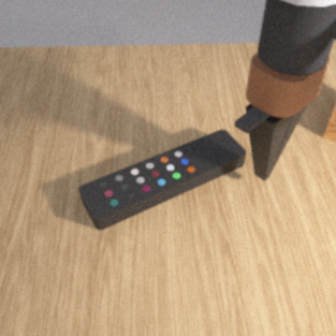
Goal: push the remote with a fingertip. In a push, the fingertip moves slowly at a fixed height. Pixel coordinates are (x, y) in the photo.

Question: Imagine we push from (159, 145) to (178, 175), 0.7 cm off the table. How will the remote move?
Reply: It slides, and turns clockwise by about 20° (seen from above).
